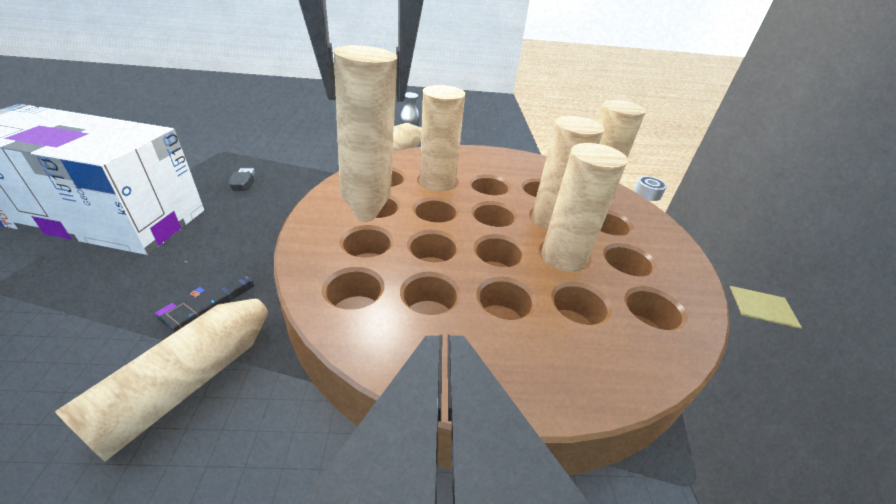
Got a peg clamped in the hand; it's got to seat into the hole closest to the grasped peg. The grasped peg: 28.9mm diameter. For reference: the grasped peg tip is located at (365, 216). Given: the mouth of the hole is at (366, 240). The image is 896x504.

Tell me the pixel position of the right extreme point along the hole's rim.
(390, 239)
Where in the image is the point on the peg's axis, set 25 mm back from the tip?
(365, 179)
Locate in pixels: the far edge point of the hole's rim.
(365, 226)
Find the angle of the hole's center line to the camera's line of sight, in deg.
53
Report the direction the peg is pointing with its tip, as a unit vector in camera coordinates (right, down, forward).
[-0.13, 0.77, 0.62]
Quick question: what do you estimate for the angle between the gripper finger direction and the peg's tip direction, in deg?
3
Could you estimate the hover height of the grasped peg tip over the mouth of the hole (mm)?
16.3
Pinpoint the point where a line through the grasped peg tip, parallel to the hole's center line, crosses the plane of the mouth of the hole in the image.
(367, 237)
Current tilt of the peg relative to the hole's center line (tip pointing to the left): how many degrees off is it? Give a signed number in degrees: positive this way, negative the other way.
3
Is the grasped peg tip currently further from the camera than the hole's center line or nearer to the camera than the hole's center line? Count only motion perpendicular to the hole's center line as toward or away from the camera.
further
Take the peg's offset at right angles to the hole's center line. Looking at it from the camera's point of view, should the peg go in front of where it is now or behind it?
front
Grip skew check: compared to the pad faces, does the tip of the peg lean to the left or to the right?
left
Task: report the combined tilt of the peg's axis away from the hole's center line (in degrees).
3
